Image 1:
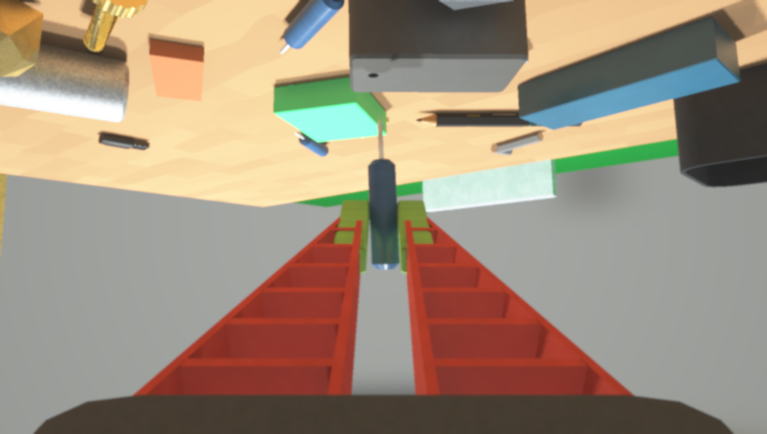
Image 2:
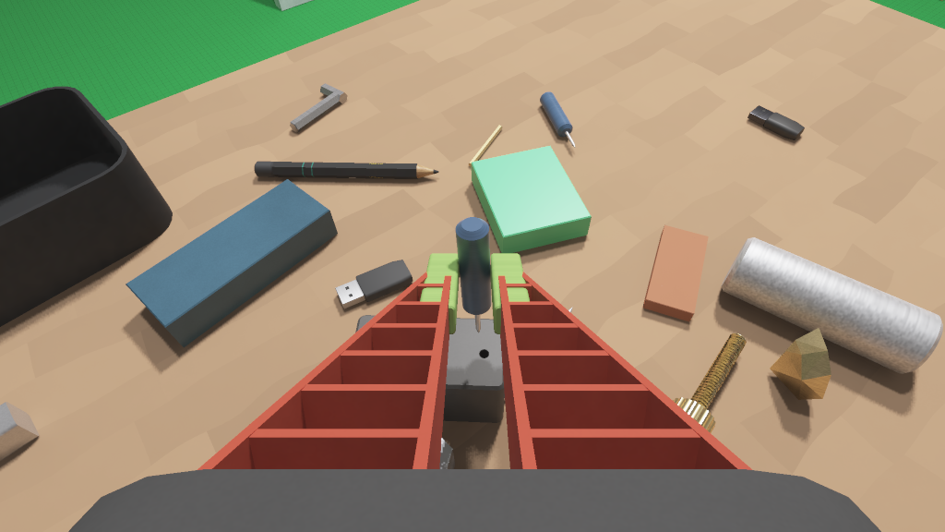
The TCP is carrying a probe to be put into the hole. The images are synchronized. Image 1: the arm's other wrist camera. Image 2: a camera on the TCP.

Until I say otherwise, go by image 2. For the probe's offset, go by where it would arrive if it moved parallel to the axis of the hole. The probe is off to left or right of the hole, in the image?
Left
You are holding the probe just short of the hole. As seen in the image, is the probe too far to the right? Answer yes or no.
No
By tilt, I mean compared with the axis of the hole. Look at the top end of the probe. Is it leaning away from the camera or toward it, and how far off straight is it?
Away from the camera, 6 degrees
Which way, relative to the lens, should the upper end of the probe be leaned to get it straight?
Toward the lens
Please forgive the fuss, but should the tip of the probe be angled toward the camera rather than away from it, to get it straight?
No
